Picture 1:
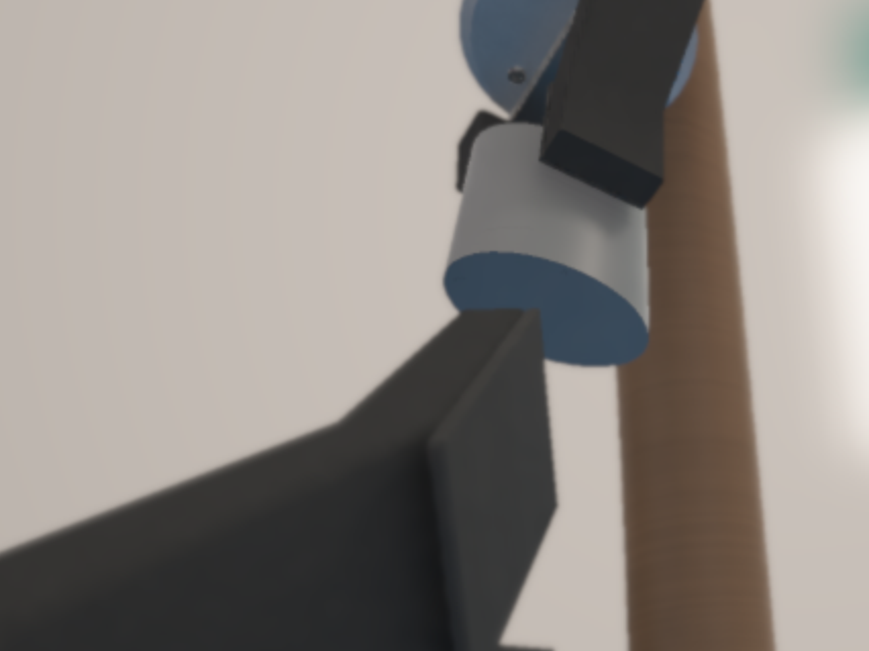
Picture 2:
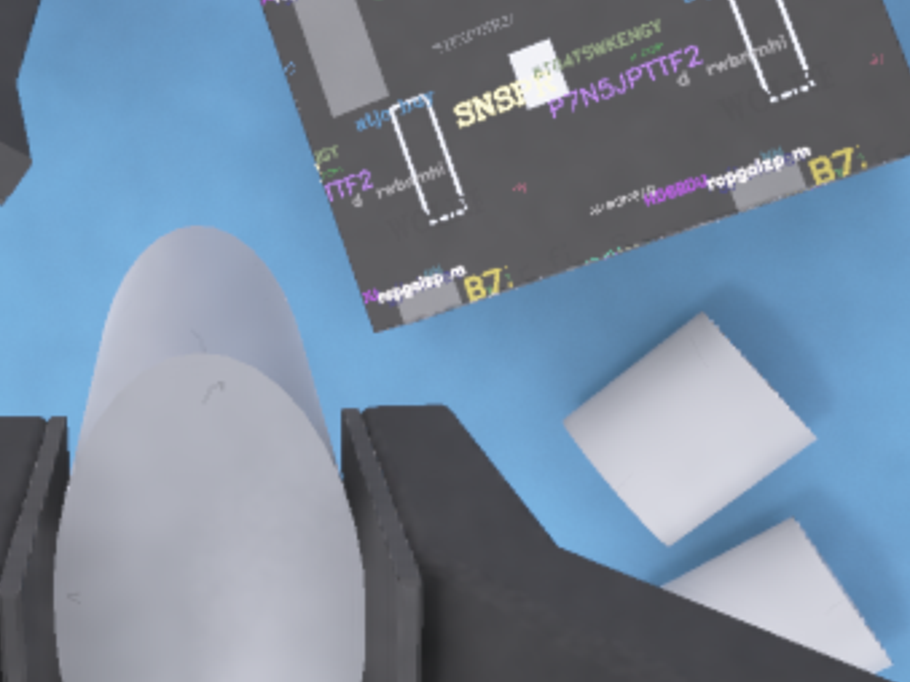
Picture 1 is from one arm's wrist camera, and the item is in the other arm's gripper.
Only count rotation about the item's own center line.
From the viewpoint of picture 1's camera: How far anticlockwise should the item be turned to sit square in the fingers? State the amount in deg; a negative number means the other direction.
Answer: 1

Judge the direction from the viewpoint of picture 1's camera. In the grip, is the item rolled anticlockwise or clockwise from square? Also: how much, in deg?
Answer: Clockwise, 1°

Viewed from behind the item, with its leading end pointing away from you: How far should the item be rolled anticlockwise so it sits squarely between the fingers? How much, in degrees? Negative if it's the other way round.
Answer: -1
